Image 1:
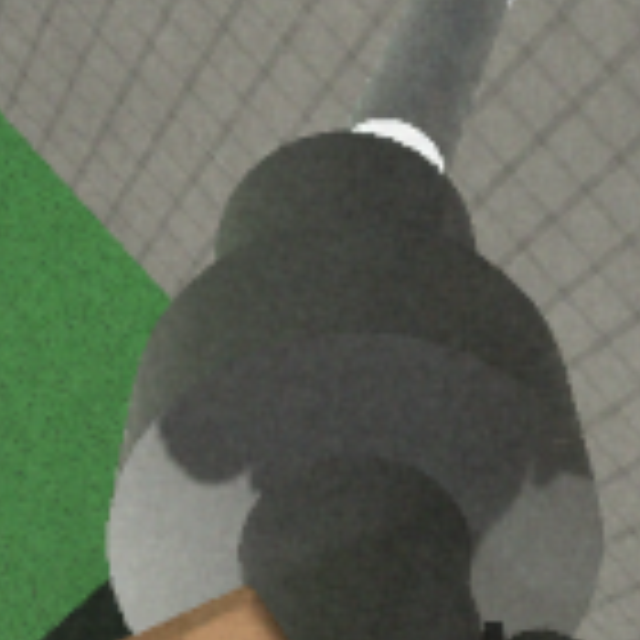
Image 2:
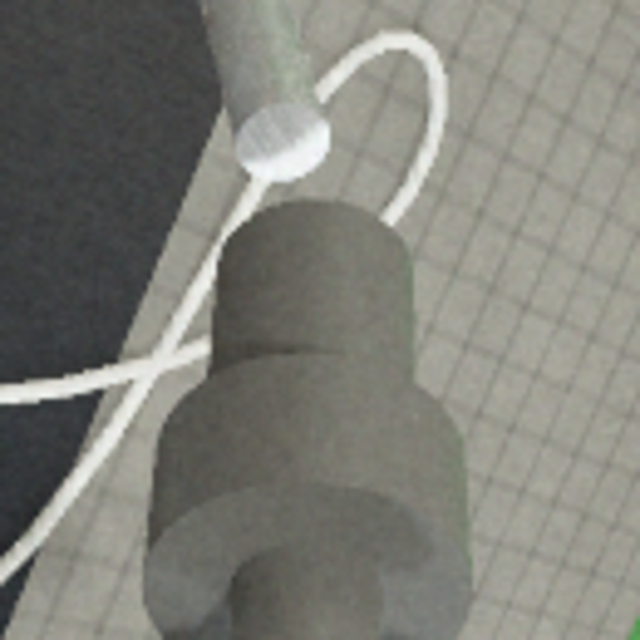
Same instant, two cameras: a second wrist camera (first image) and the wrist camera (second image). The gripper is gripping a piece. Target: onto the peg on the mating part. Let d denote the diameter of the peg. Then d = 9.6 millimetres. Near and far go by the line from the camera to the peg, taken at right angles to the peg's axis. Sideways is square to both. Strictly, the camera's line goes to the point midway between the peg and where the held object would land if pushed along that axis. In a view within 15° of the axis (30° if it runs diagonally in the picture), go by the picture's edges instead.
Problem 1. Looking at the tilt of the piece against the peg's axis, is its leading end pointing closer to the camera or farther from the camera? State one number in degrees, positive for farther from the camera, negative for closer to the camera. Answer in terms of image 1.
4
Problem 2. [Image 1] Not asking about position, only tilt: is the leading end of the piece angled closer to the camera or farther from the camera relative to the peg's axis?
Farther
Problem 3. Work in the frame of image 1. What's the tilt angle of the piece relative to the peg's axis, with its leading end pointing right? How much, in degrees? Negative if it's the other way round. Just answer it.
-10
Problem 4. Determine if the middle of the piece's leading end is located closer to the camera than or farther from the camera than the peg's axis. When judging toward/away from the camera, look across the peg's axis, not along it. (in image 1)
Closer
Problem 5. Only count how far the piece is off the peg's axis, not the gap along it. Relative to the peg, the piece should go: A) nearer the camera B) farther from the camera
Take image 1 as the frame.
B
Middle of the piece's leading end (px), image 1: (345, 254)
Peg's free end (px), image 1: (385, 177)
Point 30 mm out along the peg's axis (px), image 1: (315, 344)
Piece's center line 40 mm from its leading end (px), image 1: (355, 565)
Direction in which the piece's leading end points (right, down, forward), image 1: [0.00, -0.56, 0.83]
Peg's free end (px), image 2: (282, 142)
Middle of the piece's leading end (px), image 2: (314, 274)
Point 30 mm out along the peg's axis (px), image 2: (336, 341)
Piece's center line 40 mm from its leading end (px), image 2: (306, 603)
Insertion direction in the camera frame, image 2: [-0.16, -0.69, 0.70]
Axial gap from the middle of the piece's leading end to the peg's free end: 18.8 mm
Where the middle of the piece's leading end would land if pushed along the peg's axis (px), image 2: (282, 154)
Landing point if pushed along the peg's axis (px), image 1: (386, 159)
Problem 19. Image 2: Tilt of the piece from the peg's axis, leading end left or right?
Right
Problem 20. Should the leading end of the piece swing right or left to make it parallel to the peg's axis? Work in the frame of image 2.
Left
